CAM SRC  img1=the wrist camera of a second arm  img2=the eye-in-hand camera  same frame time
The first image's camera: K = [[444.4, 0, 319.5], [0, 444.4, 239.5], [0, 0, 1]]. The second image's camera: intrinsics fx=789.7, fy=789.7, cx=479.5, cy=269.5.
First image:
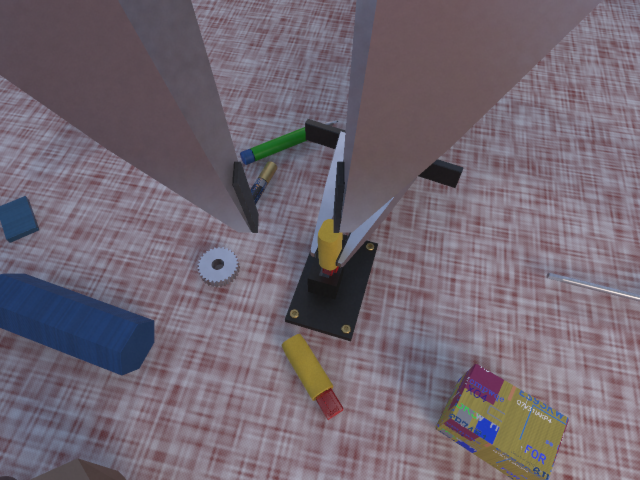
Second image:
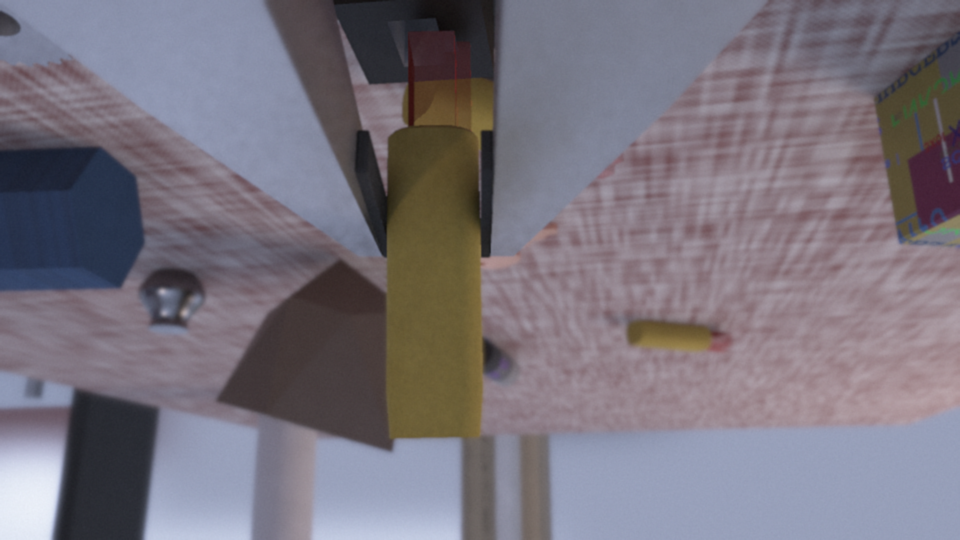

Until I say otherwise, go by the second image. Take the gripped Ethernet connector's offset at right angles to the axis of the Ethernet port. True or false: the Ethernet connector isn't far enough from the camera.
True
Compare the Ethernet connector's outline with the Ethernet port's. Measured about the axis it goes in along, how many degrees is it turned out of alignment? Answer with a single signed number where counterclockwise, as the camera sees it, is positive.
-7 degrees
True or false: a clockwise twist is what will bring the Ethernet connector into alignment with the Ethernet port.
False
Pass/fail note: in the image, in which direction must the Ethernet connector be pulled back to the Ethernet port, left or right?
Left
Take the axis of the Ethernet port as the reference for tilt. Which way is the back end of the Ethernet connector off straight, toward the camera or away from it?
Away from the camera, by 6°.
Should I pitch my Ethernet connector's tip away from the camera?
Yes.
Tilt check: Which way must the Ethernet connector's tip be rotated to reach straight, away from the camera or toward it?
The tip must be rotated 6° away from the camera.
